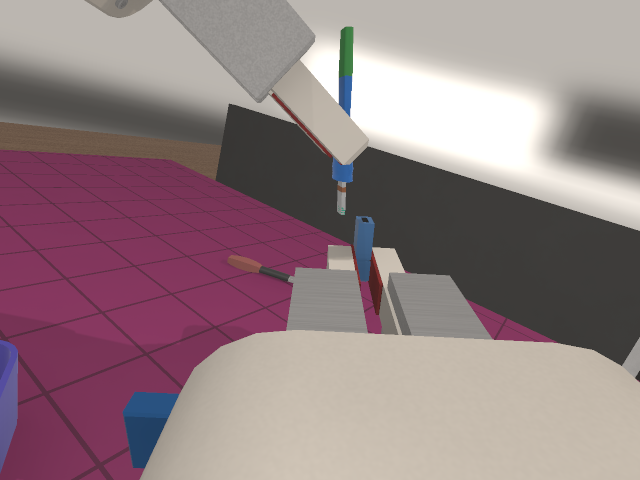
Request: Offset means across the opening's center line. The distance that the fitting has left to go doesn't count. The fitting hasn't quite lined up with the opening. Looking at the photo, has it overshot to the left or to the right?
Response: It has overshot to the left.
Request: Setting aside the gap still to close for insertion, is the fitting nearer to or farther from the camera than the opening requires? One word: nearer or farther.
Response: farther
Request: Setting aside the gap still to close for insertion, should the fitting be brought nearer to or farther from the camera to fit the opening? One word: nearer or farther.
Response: nearer
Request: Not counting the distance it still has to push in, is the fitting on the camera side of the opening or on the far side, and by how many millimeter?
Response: On the far side, 2.4 mm.
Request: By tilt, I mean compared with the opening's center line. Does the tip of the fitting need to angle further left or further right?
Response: Further left
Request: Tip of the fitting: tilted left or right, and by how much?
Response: Right by 2°
